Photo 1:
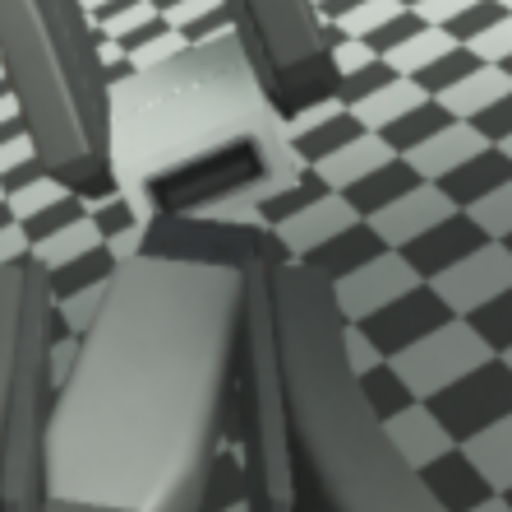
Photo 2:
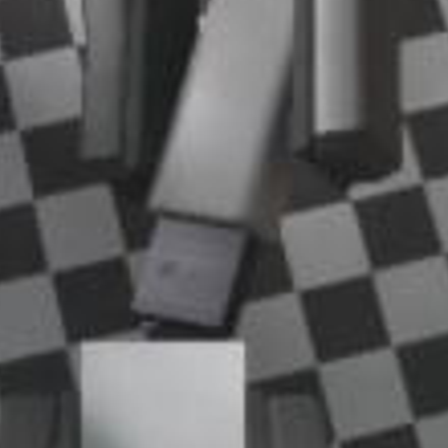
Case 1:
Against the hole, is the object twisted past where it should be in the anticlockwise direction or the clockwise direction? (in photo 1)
clockwise
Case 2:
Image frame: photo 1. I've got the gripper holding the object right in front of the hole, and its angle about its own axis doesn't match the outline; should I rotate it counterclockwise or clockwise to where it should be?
Rotate it 25° counterclockwise.
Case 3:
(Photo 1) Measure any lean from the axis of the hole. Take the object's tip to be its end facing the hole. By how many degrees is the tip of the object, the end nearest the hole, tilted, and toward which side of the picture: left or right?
16° to the right
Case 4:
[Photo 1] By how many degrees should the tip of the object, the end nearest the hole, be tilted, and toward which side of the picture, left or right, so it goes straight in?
16° to the left
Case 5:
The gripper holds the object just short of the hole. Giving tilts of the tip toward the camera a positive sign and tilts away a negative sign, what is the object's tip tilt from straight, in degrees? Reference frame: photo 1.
+4°
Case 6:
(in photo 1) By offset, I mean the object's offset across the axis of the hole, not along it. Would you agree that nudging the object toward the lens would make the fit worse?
No
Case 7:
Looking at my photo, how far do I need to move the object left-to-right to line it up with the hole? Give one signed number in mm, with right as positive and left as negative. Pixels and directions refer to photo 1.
+1 mm
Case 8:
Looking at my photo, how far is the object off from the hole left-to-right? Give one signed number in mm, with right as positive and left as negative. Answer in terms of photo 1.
-1 mm
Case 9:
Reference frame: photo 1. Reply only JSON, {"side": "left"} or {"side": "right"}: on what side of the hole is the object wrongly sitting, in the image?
{"side": "left"}
